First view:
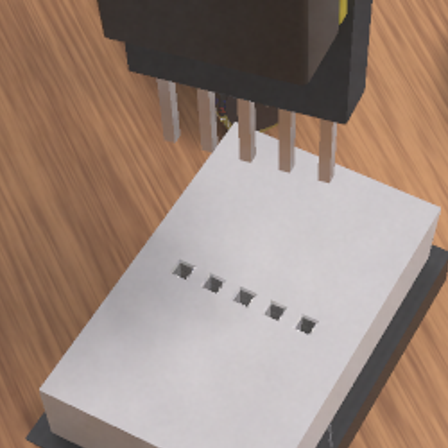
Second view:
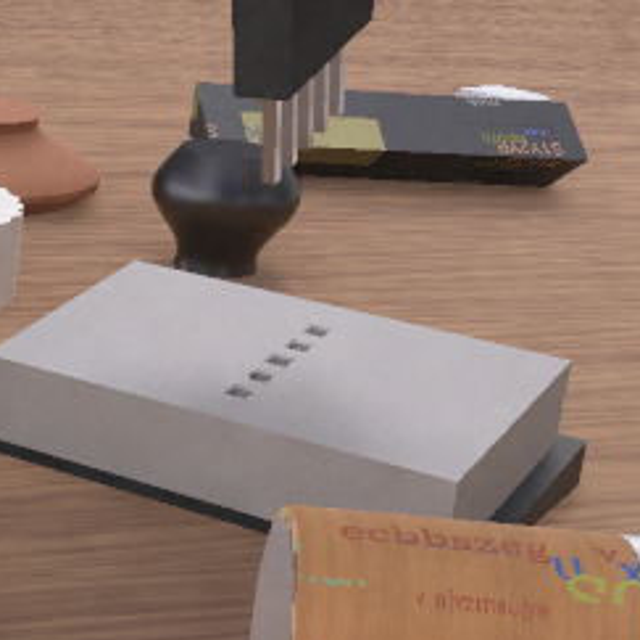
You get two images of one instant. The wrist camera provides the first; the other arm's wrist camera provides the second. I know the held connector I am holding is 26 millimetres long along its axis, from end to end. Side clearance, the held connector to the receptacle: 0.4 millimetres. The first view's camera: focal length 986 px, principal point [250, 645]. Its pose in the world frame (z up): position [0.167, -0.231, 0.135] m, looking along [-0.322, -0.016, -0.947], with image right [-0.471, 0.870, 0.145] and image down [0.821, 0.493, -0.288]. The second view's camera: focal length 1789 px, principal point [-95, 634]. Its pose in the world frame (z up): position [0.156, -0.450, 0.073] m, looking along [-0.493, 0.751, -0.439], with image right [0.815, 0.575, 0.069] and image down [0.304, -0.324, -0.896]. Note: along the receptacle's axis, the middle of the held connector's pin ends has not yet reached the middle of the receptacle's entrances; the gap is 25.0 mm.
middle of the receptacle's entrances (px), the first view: [243, 296]
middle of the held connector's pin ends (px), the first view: [247, 157]
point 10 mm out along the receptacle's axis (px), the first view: [244, 246]
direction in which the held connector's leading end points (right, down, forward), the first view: [0.02, 0.44, 0.90]
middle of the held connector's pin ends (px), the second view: [303, 146]
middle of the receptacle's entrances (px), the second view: [279, 360]
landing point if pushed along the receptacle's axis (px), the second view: [280, 359]
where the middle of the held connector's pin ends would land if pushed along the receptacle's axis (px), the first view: [245, 297]

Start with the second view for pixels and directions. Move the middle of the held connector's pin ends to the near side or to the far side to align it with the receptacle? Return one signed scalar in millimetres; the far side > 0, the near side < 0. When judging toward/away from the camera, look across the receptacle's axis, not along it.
-0.2

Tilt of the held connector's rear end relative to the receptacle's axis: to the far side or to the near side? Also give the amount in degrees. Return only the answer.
near side, 3°

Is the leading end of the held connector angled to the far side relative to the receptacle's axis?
yes

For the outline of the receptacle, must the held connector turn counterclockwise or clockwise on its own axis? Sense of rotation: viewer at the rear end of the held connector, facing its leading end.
clockwise

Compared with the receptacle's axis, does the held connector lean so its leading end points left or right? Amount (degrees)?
right, 5°

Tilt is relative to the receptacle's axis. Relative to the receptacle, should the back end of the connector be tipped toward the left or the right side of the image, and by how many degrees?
Toward the right side, 5 degrees
